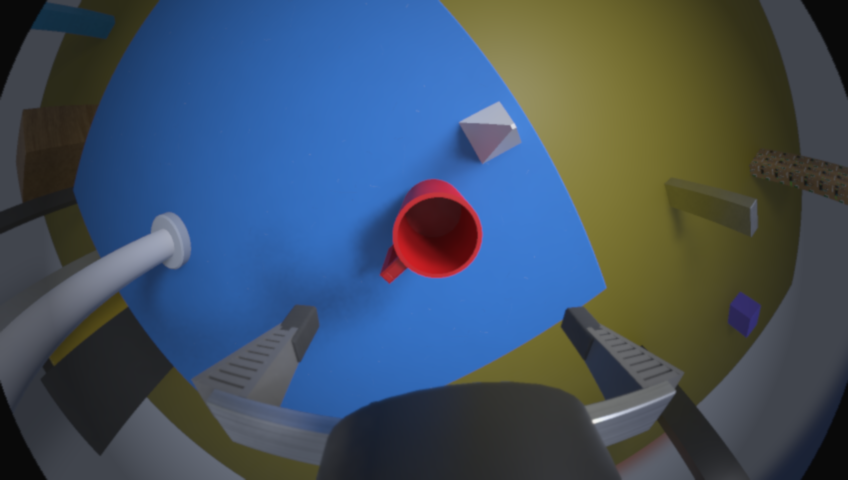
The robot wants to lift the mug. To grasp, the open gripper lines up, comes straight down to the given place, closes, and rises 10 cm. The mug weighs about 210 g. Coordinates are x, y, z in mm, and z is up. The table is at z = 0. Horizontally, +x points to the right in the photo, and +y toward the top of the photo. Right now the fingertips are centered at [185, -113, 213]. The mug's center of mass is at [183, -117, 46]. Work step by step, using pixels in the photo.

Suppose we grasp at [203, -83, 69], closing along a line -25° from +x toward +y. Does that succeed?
Open fingertips: [398, 166] and [505, 218]
Their height above the table: 69 mm
Way in: clear.
The fingers overlap it by 34 mm from their tips.
They meet a corner or a slope.
That's too steep for friction to hold.
Answer: No
